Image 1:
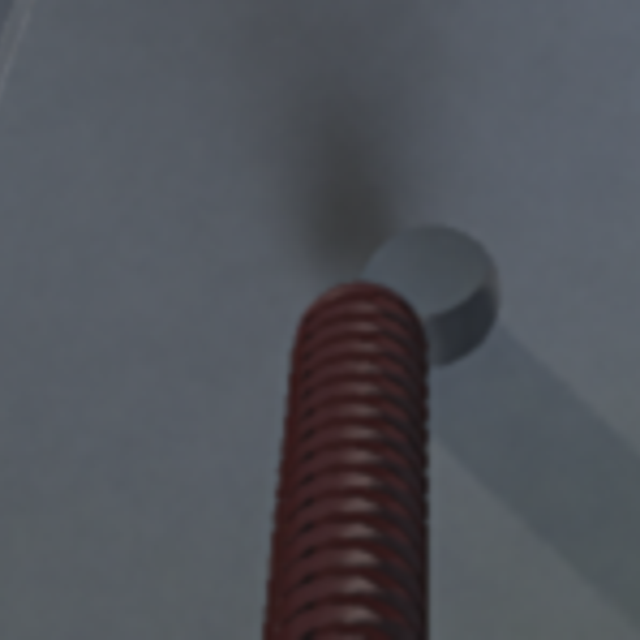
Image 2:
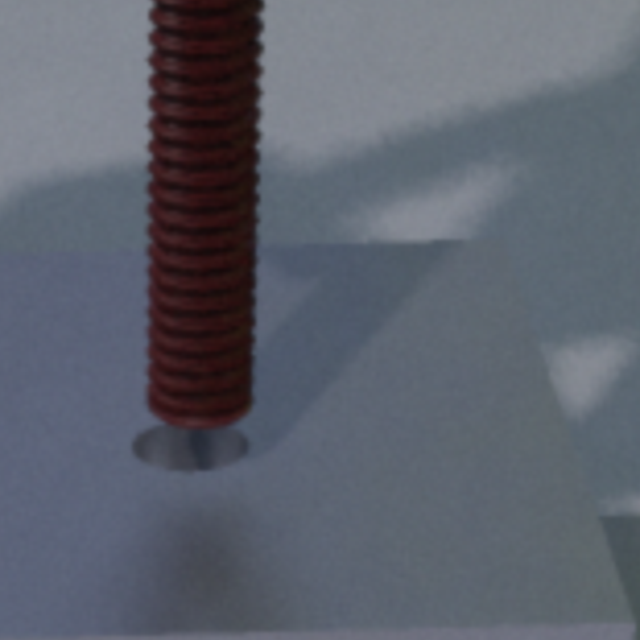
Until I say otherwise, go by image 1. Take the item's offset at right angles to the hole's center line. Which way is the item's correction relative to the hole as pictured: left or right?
Right
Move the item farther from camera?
Yes
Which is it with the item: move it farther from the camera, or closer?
Move it farther from the camera, 1.3 mm.
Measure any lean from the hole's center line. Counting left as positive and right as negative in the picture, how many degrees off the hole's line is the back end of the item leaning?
4°
